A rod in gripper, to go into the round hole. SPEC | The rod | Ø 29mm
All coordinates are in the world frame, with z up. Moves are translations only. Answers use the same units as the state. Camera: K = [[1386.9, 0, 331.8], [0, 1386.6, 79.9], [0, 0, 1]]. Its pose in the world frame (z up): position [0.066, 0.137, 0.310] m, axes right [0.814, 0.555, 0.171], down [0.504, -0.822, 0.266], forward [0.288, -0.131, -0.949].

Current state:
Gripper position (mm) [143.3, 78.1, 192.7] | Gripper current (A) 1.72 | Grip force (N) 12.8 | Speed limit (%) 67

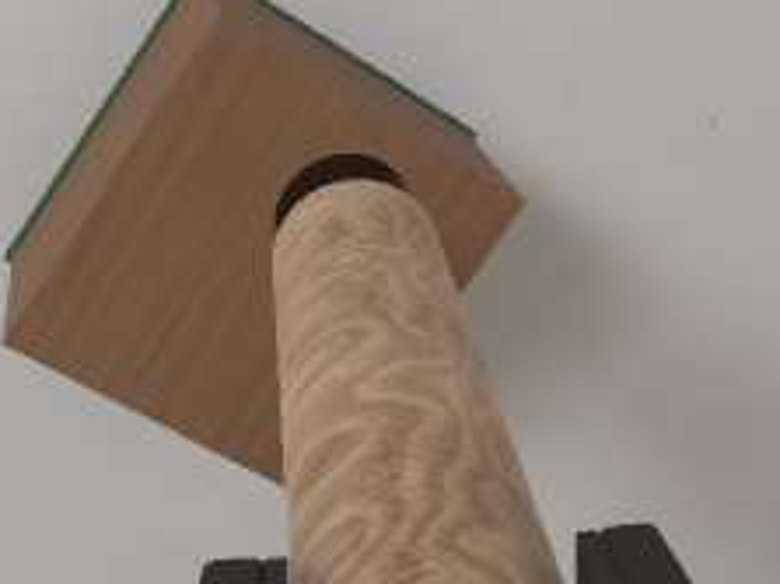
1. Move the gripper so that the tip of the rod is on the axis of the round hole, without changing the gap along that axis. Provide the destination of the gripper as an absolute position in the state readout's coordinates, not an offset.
[153.9, 73.1, 192.7]

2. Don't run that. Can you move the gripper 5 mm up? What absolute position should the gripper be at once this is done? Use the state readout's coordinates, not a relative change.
[143.3, 78.1, 197.7]
